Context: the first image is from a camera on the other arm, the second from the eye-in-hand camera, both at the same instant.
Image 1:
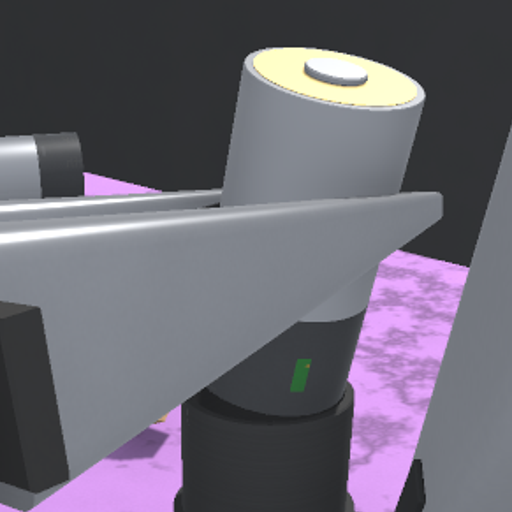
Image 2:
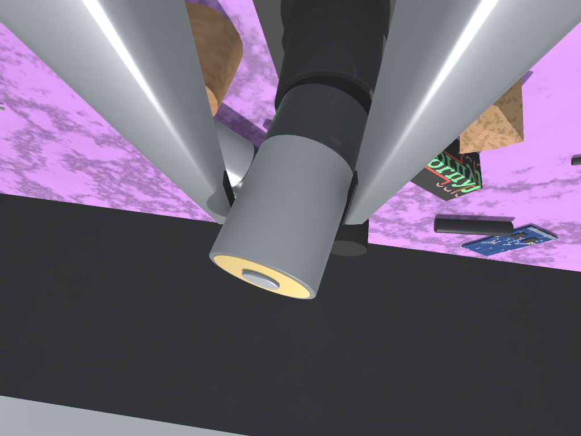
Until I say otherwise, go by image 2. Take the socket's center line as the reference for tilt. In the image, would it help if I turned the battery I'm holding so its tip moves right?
No
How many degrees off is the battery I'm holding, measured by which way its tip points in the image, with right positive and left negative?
12°
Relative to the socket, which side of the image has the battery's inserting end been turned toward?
Right
